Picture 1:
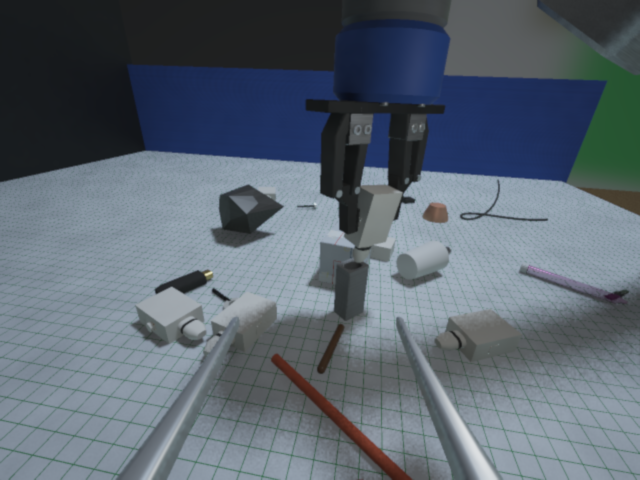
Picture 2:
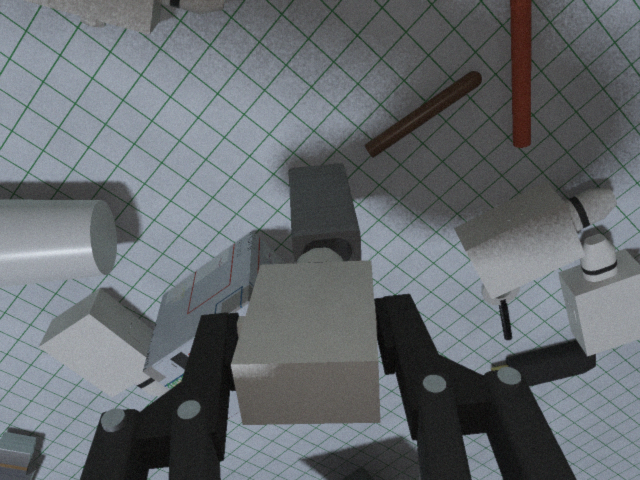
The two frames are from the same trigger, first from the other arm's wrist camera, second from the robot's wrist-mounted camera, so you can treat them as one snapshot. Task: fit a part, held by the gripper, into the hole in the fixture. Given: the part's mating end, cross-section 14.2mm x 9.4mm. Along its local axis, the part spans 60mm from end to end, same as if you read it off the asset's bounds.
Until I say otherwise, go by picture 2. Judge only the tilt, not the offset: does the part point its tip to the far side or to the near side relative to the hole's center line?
far side

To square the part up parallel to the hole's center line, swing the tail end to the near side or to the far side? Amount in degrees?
7 degrees to the far side

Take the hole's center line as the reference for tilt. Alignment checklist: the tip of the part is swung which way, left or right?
right

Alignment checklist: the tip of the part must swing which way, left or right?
left

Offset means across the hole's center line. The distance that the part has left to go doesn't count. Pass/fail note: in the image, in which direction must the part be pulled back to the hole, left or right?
Right

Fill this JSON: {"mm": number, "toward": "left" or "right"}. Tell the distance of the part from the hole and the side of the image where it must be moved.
{"mm": 2, "toward": "right"}

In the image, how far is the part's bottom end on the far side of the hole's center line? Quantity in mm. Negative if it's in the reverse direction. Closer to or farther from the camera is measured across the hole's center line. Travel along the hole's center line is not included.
-4

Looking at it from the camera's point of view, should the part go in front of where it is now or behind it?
behind

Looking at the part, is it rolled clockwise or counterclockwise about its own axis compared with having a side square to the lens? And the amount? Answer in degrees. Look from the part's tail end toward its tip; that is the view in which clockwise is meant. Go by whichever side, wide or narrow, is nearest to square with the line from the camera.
9 degrees counterclockwise
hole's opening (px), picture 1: (352,264)
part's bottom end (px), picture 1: (358,260)
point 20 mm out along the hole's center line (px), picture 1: (354,242)
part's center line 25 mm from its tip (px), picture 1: (367,232)
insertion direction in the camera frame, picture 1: [-0.04, 0.90, 0.43]
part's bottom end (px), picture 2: (321,255)
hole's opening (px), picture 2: (327,255)
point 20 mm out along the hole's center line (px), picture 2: (333,295)
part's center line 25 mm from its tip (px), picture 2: (316,301)
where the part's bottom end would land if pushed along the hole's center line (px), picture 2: (320,246)
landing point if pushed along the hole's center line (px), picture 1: (358,265)

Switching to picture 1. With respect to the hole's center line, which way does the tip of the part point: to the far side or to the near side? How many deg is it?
1 degree to the far side
